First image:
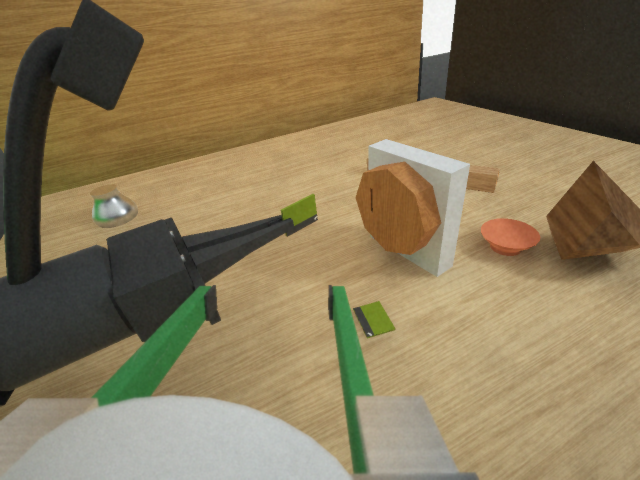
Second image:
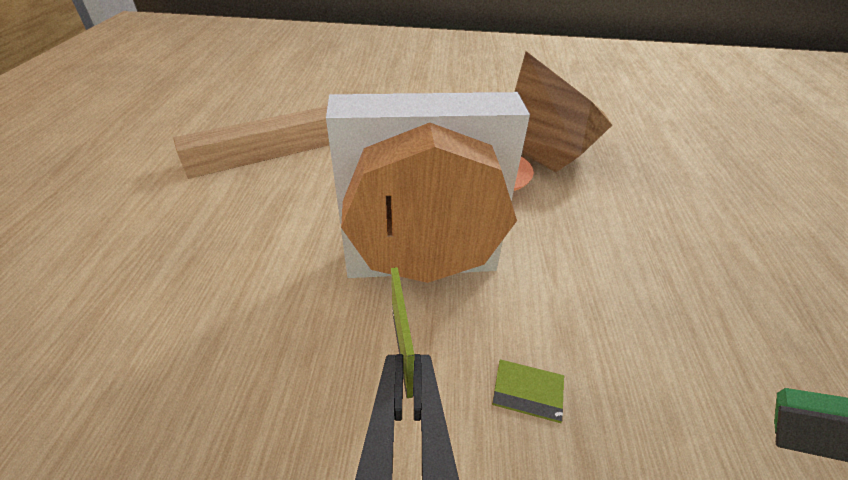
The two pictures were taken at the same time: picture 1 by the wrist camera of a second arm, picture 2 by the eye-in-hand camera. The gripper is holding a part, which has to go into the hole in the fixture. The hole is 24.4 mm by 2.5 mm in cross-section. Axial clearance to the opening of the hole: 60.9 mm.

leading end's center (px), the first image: [315, 207]
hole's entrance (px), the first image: [371, 200]
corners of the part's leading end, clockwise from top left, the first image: [313, 193], [314, 194], [318, 220], [316, 219]
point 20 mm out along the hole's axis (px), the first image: [354, 208]
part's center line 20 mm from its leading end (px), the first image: [296, 217]
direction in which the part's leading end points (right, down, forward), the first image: [0.75, -0.45, 0.49]
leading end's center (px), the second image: [394, 291]
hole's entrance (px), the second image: [389, 217]
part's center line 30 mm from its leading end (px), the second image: [409, 371]
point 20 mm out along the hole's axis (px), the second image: [390, 247]
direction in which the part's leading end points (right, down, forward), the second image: [-0.18, -0.68, 0.71]
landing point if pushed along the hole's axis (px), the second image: [388, 184]
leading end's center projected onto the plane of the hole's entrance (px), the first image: [371, 182]

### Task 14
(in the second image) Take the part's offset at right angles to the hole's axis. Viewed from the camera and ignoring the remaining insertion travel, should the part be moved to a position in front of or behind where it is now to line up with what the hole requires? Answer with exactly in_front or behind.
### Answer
behind

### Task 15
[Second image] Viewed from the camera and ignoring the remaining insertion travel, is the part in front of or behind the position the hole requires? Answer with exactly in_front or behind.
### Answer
in_front

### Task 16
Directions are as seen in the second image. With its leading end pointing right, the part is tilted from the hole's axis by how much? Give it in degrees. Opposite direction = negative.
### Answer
-5

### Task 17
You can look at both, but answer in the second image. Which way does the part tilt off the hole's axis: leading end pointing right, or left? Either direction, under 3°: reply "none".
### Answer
left

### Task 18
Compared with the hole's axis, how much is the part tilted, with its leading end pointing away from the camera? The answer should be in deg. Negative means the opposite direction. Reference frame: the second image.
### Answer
0
